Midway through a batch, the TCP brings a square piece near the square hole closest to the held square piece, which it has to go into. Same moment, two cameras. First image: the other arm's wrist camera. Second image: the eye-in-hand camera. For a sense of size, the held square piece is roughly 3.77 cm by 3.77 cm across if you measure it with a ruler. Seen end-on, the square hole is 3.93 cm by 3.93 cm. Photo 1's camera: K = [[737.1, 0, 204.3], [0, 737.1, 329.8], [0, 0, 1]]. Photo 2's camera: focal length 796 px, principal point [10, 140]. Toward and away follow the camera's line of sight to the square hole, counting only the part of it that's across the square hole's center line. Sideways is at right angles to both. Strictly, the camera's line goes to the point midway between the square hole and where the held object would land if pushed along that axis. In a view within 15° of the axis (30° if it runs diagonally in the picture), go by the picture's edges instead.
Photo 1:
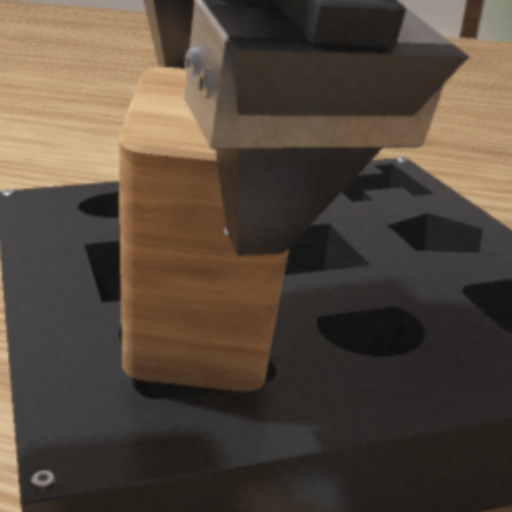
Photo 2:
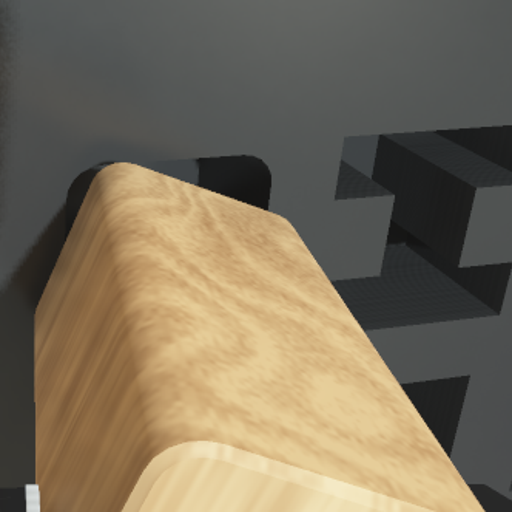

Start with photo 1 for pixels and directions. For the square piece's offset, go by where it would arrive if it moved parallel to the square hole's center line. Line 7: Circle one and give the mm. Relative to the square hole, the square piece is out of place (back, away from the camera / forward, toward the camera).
Forward, toward the camera, 3.3 mm
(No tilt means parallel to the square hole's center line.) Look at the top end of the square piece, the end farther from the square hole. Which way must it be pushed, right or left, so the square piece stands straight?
Left
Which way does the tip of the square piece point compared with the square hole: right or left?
Left
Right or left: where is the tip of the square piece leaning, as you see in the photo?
left
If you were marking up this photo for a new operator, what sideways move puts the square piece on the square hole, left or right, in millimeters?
Left, 1.0 mm
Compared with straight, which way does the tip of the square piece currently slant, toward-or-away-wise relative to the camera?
Away from the camera
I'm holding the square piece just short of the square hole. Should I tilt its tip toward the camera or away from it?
Toward the camera.
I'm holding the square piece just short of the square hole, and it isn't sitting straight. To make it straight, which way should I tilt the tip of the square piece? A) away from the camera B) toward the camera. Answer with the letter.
B
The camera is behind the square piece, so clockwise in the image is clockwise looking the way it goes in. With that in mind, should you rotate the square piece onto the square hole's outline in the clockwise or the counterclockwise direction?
Rotate it in the counterclockwise direction.
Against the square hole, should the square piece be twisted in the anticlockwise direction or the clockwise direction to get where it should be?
anticlockwise
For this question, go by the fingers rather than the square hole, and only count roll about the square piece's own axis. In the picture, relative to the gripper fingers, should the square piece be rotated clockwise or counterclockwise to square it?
It should be rotated counterclockwise.
